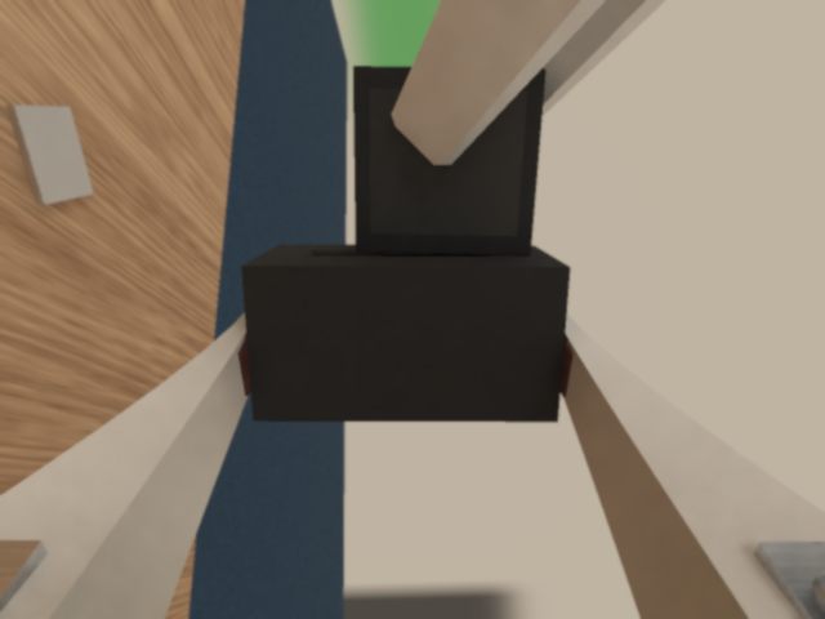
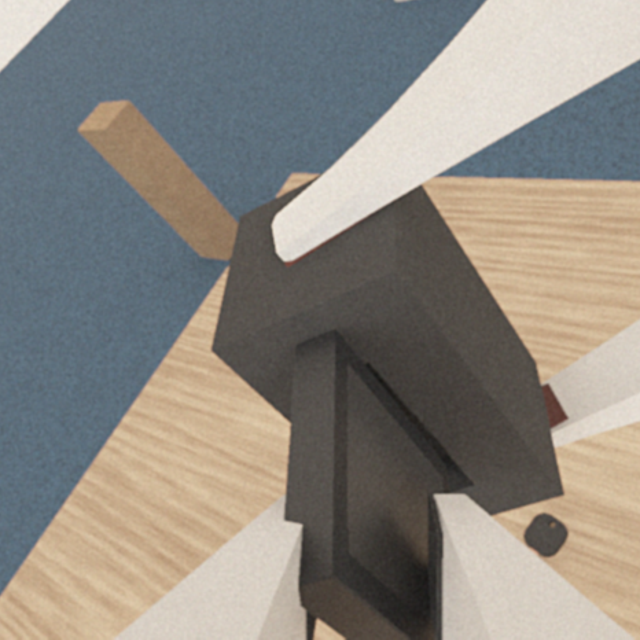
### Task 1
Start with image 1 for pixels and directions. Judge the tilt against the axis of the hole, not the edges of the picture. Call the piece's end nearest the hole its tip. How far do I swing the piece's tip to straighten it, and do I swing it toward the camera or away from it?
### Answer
2°, toward the camera
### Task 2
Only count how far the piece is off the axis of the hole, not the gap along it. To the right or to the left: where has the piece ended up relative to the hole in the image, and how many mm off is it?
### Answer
To the right, 12.0 mm
